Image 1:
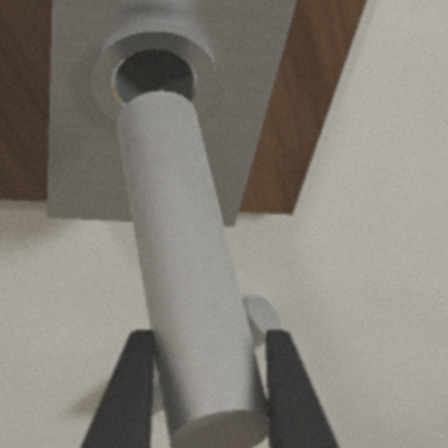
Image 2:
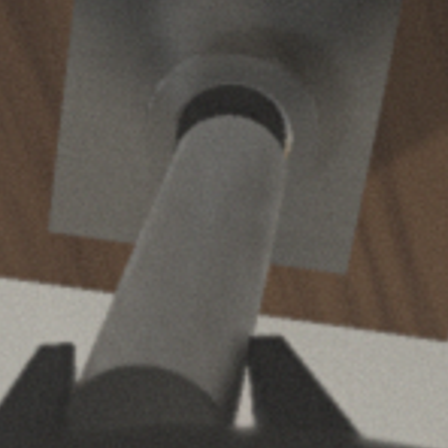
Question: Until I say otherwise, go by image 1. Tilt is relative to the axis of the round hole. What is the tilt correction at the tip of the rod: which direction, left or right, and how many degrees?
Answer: Right, 6°

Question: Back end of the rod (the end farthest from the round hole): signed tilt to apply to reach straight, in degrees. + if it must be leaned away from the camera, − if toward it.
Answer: -2°

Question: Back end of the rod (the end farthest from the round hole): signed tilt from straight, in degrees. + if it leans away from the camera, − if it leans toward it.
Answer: 2°

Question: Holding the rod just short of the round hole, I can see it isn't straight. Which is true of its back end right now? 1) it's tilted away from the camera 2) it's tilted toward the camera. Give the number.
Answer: 1
